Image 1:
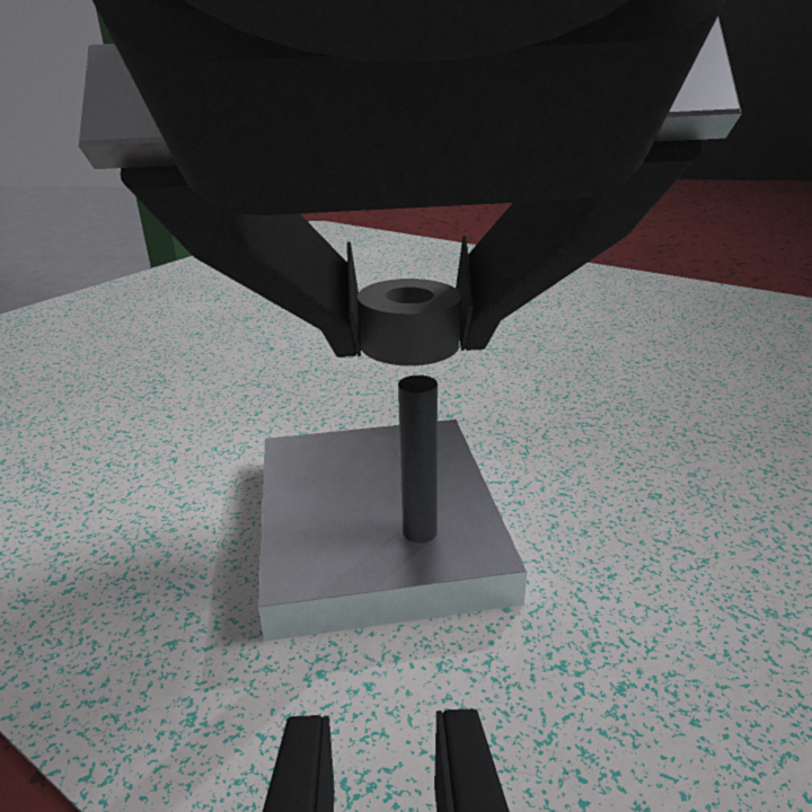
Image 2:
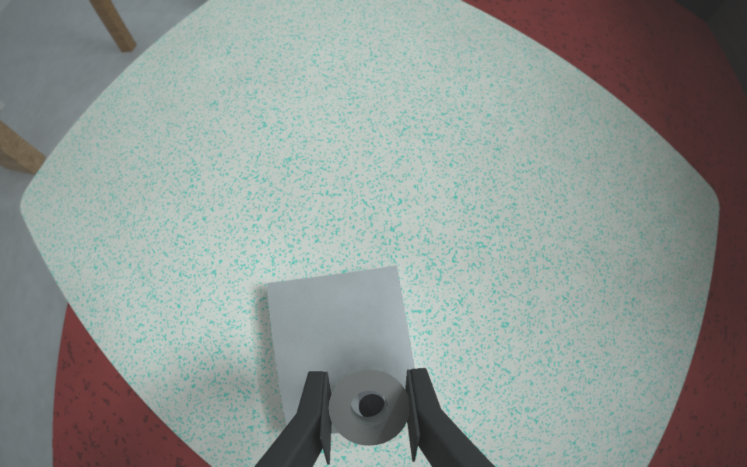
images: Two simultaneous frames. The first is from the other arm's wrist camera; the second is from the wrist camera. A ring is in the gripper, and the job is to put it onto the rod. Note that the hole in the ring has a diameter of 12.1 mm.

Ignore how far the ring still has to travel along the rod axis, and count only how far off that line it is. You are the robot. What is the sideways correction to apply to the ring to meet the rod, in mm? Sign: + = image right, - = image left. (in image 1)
+1.9 mm
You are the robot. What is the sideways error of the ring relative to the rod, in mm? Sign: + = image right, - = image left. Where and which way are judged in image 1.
-1.9 mm
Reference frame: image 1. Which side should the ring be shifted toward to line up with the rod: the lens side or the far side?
the lens side
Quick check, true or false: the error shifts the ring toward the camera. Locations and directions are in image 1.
False
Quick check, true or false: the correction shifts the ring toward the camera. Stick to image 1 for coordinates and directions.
True
